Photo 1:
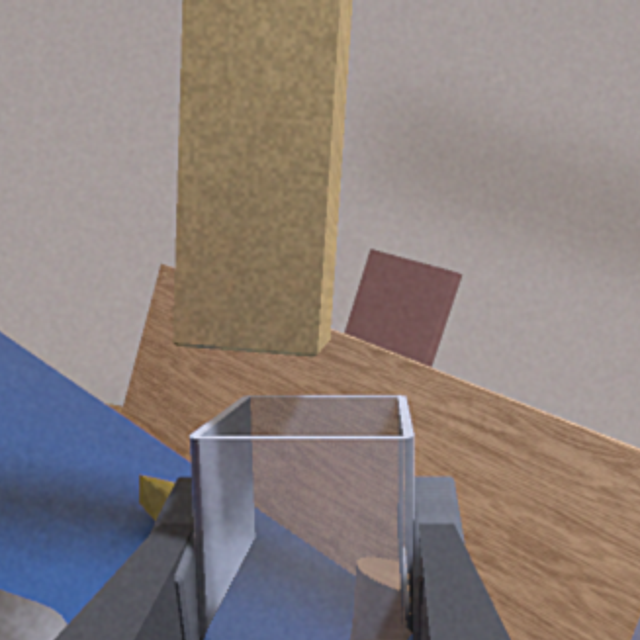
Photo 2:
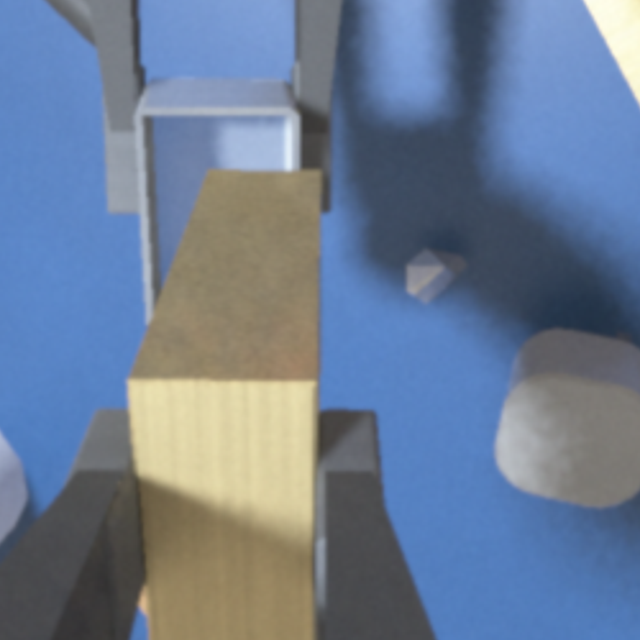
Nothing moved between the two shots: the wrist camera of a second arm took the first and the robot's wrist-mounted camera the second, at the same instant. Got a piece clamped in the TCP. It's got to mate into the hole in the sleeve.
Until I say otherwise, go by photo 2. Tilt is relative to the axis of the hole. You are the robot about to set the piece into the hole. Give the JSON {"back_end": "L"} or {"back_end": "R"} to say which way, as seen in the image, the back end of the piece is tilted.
{"back_end": "L"}
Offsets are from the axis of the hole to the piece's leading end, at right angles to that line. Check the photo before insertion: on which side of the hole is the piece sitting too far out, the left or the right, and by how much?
The right, 8 mm
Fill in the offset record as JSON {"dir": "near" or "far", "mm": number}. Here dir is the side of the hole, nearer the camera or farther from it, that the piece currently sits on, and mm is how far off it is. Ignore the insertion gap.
{"dir": "far", "mm": 3}
